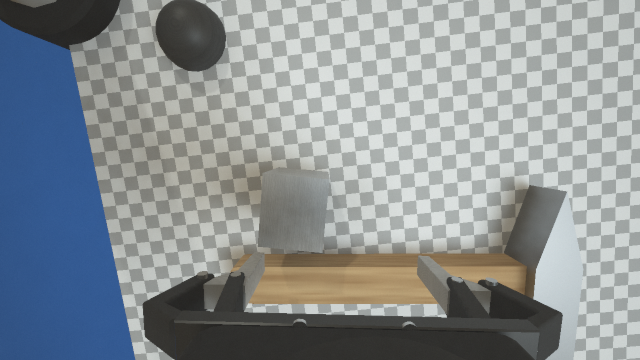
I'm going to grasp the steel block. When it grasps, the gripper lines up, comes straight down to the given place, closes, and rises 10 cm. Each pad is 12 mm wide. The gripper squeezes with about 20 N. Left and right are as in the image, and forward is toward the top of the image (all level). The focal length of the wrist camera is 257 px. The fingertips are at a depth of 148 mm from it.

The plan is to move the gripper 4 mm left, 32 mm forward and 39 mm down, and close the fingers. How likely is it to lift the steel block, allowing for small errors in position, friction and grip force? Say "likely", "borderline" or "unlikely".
borderline

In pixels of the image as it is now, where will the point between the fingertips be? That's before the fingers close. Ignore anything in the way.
(332, 196)

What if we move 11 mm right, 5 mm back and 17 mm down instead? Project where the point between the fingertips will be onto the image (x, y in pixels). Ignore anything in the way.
(355, 260)

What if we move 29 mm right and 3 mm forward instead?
(391, 258)

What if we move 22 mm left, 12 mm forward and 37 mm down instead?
(307, 225)

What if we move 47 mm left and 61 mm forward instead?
(257, 158)

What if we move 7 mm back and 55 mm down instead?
(336, 242)

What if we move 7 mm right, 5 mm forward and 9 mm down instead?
(350, 249)

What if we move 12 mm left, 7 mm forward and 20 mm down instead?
(320, 239)
